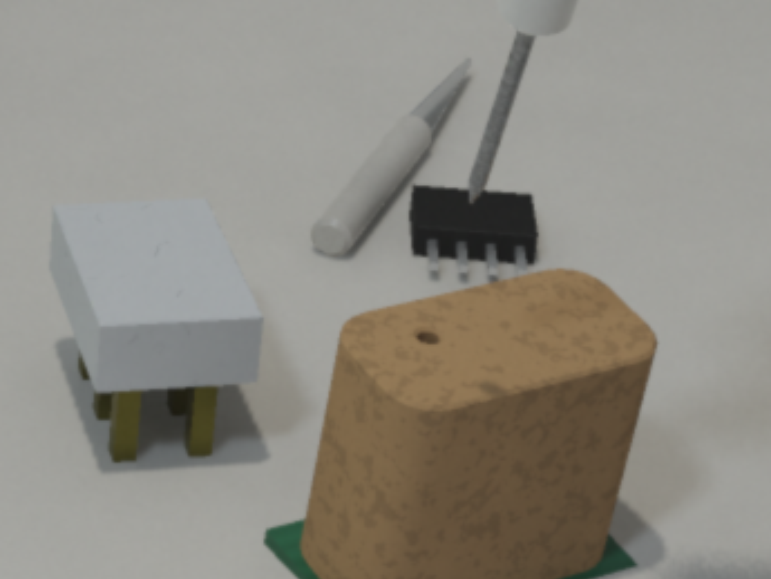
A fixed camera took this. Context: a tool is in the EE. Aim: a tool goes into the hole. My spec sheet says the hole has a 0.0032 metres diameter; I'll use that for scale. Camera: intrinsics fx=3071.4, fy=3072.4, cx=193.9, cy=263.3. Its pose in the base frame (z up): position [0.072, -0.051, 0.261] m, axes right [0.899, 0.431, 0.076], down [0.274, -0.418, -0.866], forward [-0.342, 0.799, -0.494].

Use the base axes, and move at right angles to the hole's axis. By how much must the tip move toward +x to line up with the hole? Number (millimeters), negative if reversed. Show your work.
Move to the right ≈ -1.9 mm, along [0.96, 0.27, -0.06]
Move away from the viewer ≈ 11.0 mm, along [-0.27, 0.96, 0.08]
x: -1.9 × 0.96 + 11.0 × -0.27 = -4.8 mm
Answer: -4.8
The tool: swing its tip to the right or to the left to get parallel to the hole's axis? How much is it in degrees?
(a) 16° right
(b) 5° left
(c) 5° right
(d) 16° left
c
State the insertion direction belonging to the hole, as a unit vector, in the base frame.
[-0.08, 0.06, -1.00]
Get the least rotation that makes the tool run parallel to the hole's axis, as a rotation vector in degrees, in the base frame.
[-9, -7, 0]
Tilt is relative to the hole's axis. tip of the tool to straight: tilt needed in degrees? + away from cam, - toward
-11°
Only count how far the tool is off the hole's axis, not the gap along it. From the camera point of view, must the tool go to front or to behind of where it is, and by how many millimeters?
To behind, 11.0 mm
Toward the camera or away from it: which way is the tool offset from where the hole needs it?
Toward
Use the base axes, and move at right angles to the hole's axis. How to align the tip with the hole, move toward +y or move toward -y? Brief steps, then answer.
Move to the right ≈ -1.9 mm, along [0.96, 0.27, -0.06]
Move away from the viewer ≈ 11.0 mm, along [-0.27, 0.96, 0.08]
y: -1.9 × 0.27 + 11.0 × 0.96 = 10.0 mm
Answer: +y
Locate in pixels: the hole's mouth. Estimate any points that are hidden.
[429, 335]
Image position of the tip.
[470, 202]
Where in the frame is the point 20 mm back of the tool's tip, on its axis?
[506, 93]
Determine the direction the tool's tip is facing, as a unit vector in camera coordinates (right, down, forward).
[-0.17, 0.68, 0.71]
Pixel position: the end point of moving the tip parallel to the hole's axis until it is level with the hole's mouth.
[432, 382]
